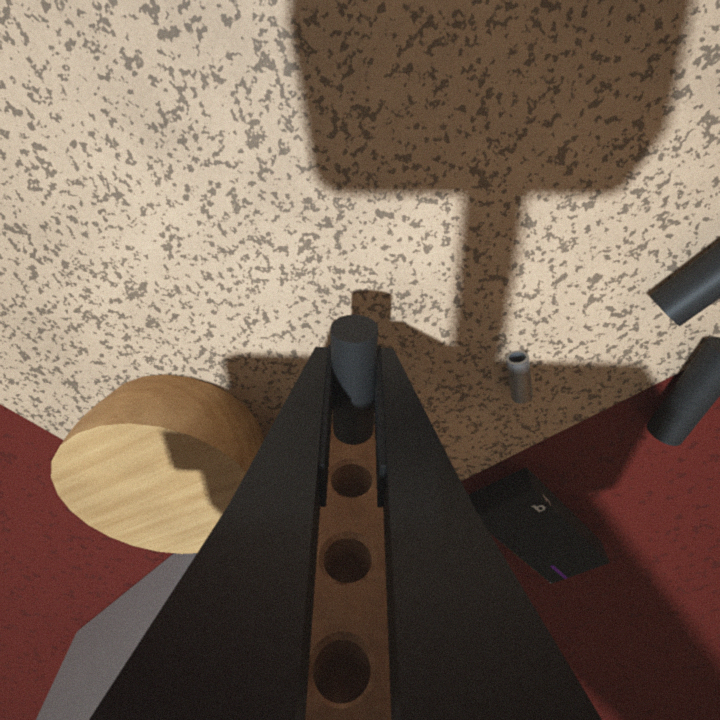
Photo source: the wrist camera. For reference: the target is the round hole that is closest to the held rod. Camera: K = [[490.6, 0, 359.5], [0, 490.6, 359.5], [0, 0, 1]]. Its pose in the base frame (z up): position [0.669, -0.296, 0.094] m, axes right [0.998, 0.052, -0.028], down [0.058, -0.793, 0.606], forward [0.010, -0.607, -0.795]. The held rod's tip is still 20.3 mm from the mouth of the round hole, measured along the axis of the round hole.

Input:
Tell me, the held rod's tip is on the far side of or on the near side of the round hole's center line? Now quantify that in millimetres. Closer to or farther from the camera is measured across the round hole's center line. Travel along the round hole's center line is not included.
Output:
far side, 0.3 mm
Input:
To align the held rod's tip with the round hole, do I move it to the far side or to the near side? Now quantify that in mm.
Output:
near side, 0.3 mm
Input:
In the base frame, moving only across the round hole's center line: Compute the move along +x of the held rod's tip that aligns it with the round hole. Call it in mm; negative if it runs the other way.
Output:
-0.3
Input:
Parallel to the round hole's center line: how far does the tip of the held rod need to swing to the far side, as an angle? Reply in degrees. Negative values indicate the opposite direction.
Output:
-2.3
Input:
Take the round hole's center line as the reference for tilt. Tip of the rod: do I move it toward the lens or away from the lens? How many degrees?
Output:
Toward the lens, 2.3°
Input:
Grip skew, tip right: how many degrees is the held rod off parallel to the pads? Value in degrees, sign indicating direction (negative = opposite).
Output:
+0.3
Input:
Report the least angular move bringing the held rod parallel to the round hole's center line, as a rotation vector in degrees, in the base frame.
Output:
[-2, 0, 0]
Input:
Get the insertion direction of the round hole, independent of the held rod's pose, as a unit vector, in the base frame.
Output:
[0.04, -1.00, 0.00]
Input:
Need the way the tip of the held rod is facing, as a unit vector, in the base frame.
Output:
[0.04, -1.00, -0.04]
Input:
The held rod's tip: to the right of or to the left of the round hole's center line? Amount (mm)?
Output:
right, 0.3 mm
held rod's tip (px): (353, 429)
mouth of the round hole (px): (351, 477)
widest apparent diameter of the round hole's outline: 42 px
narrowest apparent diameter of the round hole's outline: 33 px
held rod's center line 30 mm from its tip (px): (354, 344)
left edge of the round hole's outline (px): (330, 477)
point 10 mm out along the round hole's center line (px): (351, 455)
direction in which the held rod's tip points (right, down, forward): [-0.01, 0.77, 0.64]
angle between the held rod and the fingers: 90.0°
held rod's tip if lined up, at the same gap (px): (352, 430)
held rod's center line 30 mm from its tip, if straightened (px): (354, 341)
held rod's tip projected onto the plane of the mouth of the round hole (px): (352, 476)
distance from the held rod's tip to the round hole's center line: 0.5 mm
